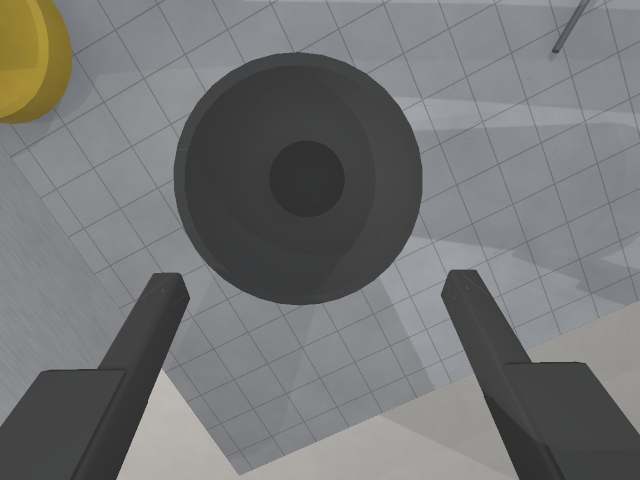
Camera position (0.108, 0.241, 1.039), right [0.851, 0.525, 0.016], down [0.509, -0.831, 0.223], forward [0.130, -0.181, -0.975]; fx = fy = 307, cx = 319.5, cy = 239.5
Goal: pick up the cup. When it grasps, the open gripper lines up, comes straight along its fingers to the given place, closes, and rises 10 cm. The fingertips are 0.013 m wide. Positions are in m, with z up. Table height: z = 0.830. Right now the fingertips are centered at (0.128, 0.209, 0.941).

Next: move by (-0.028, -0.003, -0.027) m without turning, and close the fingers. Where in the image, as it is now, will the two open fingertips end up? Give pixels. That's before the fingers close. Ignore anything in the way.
(149, 232) and (360, 230)

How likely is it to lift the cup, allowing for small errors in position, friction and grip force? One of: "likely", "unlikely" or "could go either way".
unlikely

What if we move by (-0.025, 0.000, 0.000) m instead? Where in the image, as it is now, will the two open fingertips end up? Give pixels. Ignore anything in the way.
(118, 247) and (383, 244)

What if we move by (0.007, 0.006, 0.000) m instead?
(214, 282) and (470, 279)

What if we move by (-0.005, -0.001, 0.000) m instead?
(171, 279) and (428, 276)

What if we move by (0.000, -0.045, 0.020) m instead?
(93, 429) and (380, 424)
